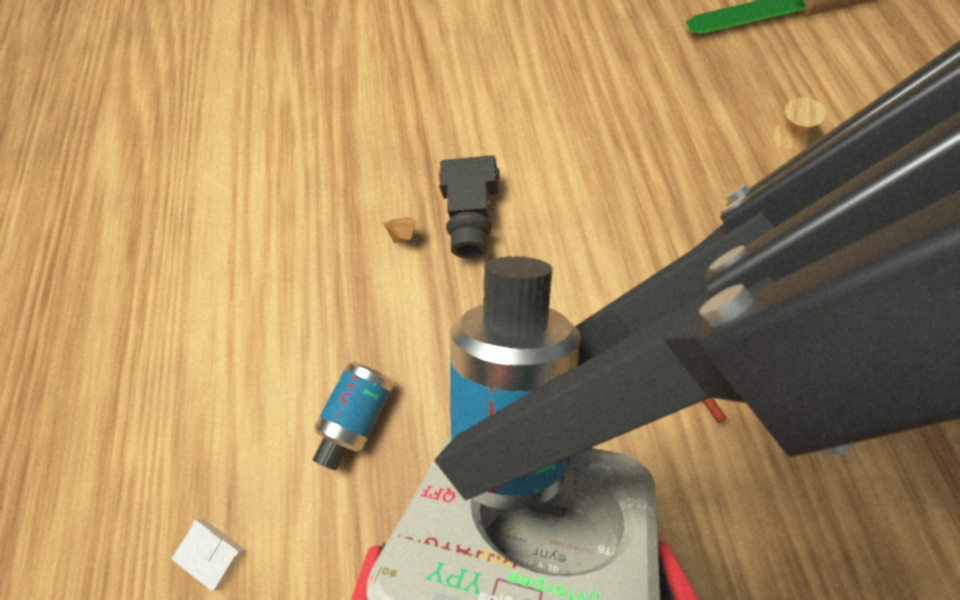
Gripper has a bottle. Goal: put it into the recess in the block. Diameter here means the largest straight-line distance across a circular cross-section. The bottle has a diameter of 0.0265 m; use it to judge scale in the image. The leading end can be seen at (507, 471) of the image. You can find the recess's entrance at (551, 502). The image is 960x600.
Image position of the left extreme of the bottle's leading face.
(460, 466)

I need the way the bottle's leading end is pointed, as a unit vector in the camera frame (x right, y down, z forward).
[-0.02, 0.92, 0.39]

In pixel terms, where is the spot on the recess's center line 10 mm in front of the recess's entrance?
(553, 467)

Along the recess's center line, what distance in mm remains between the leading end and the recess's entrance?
2.1 mm

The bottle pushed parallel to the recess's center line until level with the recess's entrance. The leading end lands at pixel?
(507, 478)

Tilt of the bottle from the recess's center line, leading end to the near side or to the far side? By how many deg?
0 degrees

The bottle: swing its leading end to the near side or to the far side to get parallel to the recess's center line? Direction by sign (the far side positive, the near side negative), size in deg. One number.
0

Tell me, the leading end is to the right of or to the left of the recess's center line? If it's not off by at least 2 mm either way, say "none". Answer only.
Left

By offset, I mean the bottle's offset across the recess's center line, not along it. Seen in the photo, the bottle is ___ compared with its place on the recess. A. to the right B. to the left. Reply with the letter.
B

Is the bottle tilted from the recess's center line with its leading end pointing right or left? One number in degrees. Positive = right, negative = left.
-1

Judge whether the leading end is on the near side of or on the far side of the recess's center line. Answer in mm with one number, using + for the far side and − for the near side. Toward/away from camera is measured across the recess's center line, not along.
6.1

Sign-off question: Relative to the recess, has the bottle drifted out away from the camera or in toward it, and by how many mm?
Out away from the camera, 6.1 mm

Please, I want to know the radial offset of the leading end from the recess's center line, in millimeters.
11.9
